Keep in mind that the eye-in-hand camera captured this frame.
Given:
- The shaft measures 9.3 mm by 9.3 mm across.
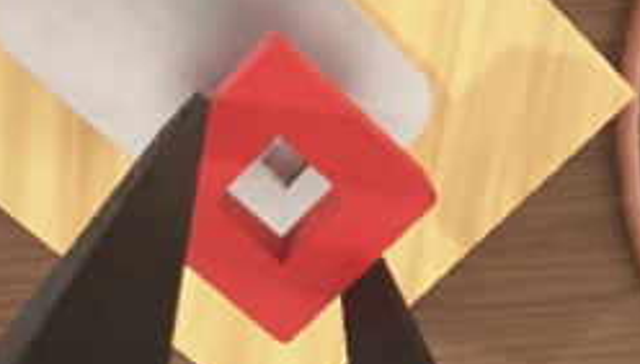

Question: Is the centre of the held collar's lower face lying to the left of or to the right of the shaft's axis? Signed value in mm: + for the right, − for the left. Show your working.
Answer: Leading end at (279, 177), shaft at (284, 159)
Gap along the axis ≈ 8.8 mm
Pushed straight on, it lands at (278, 163)
Its miss has a component of 6.5 px to the left
Scale that way ≈ 5.33 px/mm
Offset = 6.5 / 5.33 = 1.2 mm
=> -1.2
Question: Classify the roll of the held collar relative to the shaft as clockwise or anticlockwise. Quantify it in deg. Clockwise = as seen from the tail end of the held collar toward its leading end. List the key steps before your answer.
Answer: Across its leading end, its midline runs from (208, 249) to (353, 102)
Matched to the shaft, that would run from (208, 249) to (353, 102)
So it's rolled about 0°
=> 0°
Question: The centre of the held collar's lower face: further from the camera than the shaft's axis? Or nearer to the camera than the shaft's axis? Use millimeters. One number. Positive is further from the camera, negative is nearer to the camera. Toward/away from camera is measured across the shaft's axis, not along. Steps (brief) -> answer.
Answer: Leading end at (279, 177), shaft at (284, 159)
Gap along the axis ≈ 8.8 mm
Pushed straight on, it lands at (278, 163)
Its miss has a component of 3.1 px further from the camera
Scale that way ≈ 5.1 px/mm
Offset = 3.1 / 5.1 = 0.6 mm
=> 0.6
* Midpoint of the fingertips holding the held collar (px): (276, 191)
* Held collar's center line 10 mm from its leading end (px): (280, 196)
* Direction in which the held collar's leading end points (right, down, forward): [-0.04, -0.31, 0.95]
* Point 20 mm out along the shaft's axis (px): (287, 194)
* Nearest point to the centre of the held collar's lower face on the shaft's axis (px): (285, 174)
